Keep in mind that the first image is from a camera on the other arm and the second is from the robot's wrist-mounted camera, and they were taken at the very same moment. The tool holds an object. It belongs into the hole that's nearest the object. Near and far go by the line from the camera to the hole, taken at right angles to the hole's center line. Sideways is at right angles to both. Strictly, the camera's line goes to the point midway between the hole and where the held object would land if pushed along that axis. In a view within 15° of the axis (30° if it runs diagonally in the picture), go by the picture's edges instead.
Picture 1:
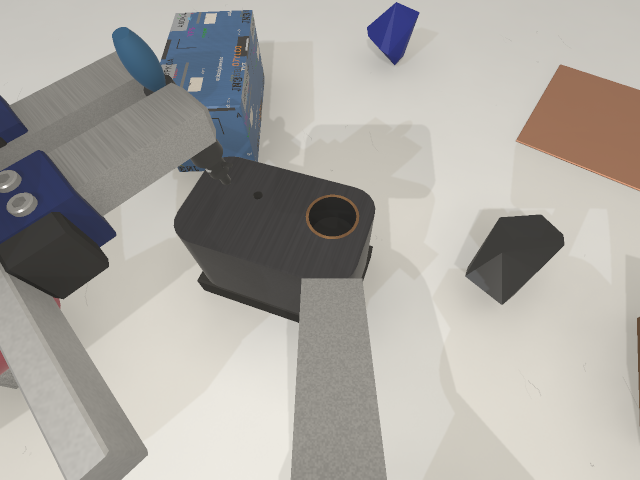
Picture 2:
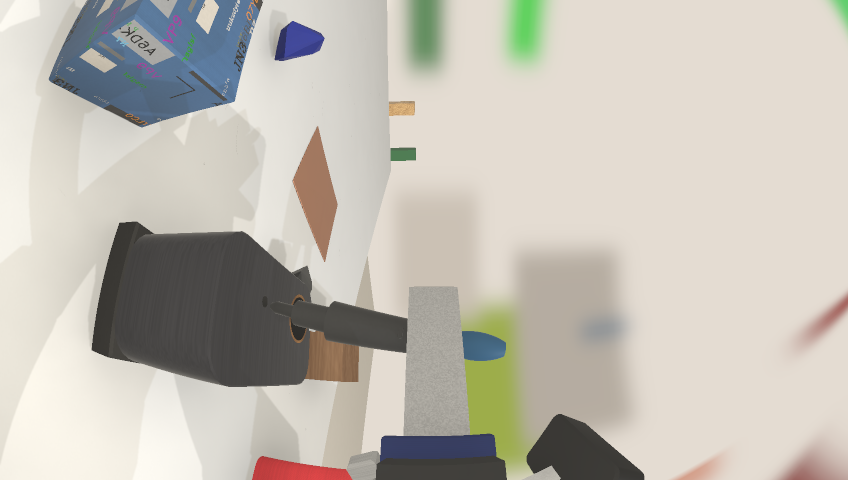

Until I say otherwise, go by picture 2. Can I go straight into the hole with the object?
No. Tilt the object's back end 9.8 degrees up in the image and 4.4 degrees away from the camera, pivoting on its tip. Move the object 1 mm up in the image and 10 mm away from the camera. Then guide it straight in.
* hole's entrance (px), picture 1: (257, 195)
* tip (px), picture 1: (228, 183)
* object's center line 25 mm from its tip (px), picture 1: (199, 143)
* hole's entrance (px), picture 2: (265, 301)
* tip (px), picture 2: (271, 305)
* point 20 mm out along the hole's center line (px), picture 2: (322, 304)
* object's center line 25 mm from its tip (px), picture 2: (352, 325)
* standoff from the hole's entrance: 8 mm
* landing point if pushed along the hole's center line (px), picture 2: (249, 304)
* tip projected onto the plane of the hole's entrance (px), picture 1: (232, 195)
